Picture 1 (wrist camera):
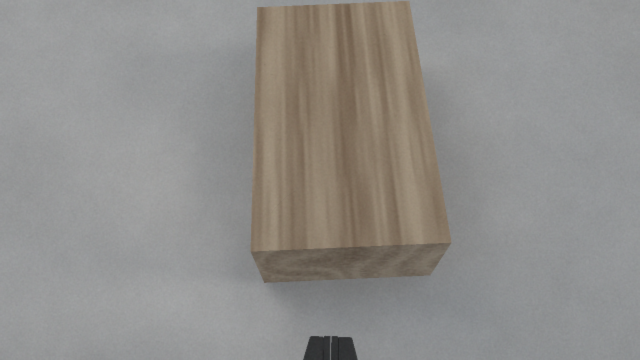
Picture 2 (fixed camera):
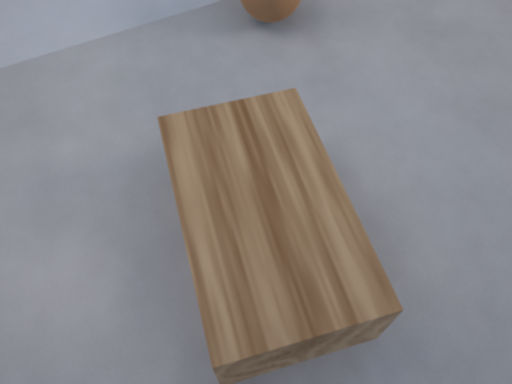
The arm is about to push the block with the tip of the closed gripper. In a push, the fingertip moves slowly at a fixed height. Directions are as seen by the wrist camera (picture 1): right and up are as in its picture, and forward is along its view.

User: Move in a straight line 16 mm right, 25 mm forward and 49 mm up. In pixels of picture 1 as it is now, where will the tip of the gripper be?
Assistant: [371, 187]

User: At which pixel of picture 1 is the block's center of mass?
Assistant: [339, 135]

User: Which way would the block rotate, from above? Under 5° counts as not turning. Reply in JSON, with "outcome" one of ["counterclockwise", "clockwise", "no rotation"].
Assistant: {"outcome": "counterclockwise"}

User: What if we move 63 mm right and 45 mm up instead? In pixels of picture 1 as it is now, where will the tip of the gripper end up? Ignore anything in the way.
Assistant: [529, 202]

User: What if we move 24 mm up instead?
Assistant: [330, 266]

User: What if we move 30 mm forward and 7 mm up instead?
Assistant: [329, 297]
